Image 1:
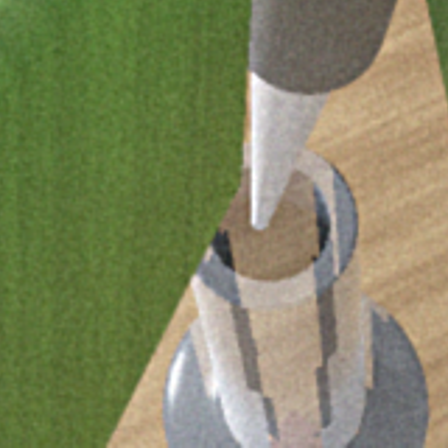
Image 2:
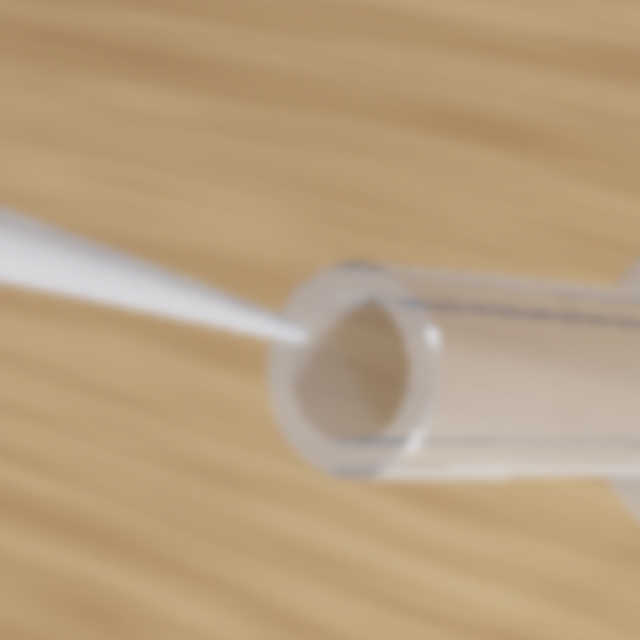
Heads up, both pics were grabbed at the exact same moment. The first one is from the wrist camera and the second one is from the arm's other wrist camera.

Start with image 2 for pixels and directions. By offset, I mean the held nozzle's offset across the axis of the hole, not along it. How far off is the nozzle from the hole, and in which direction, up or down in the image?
2.7 mm up

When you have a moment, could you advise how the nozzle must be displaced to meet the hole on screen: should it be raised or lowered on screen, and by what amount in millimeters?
Lowered, 2.7 mm

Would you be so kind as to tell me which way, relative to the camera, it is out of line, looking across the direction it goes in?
Toward the camera

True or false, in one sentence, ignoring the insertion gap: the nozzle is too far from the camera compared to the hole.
False, it is not too far from the camera.

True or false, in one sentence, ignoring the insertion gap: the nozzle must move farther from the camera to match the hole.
True, it must move farther from the camera.

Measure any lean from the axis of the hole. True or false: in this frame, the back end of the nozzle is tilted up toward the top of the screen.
True

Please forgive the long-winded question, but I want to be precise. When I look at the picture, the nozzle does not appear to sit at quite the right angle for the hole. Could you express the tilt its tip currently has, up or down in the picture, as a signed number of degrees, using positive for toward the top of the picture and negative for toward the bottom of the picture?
-10°
